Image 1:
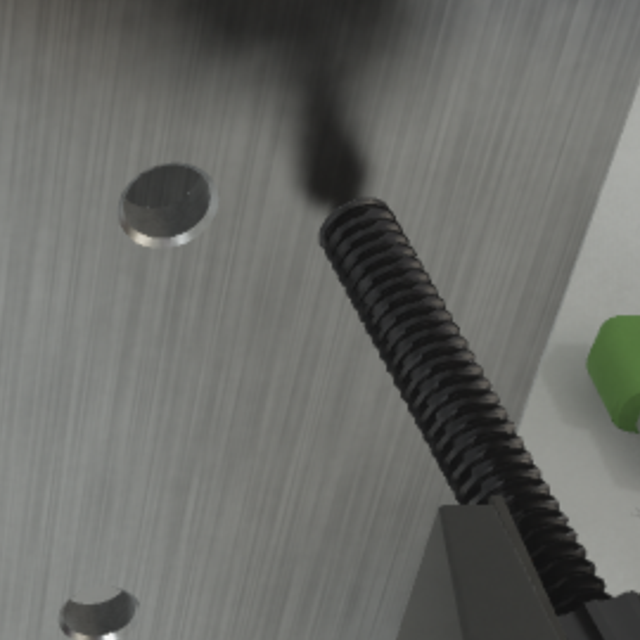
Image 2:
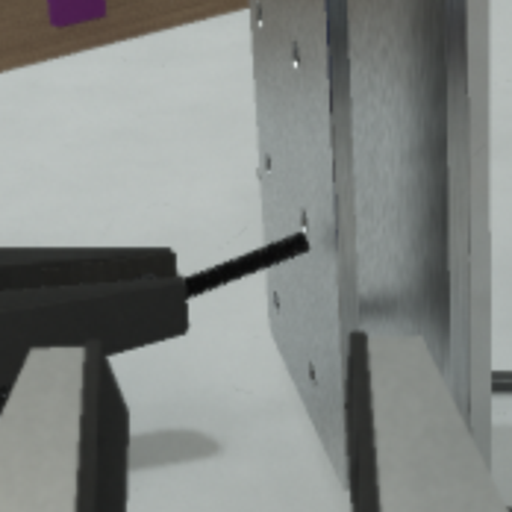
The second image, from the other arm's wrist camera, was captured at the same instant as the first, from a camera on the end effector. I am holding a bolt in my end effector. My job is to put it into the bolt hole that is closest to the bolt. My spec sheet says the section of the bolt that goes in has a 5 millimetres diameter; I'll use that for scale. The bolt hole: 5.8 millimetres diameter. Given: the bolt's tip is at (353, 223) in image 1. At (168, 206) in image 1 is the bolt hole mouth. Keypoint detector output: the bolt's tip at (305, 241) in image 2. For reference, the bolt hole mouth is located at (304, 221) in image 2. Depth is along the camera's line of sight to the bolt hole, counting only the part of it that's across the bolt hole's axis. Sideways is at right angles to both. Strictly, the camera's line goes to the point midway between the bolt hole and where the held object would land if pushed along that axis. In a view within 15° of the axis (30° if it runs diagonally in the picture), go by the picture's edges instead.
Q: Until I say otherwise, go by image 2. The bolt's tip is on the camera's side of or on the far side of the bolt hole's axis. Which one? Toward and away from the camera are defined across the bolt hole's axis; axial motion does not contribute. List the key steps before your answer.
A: Image 2: leading end at (305, 241), bolt hole at (304, 221)
Image 1: leading end at (353, 223), bolt hole at (168, 206)
Let g be the gap along the axis, d the offset away from image 2's camera, and s the offset downward in image 2
s ≈ 4.4 mm
In image 2 it looks 0.4 mm out along the axis: 0.98 g + 0.2 d = 0.4
In image 1 it looks 10.9 mm across the axis (right is positive): -1.0 d + 0.04 s = 10.9
Solving: g = 2.6 mm, d = -10.7 mm
So: camera's side

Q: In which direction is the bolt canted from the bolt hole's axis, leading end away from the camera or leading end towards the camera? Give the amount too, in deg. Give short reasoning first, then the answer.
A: If it were straight, the bolt would be seen about 79° from end-on
It's seen about 74° from end-on
Its back end leans 79 - 74 = 5° towards the camera, so its leading end points away from the camera
So: away, 5 deg
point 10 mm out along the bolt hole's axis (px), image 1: (194, 294)
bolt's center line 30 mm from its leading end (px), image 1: (557, 593)
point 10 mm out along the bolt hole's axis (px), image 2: (261, 226)
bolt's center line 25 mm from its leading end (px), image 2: (200, 283)
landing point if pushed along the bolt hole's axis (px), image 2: (316, 239)
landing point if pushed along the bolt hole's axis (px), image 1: (343, 201)
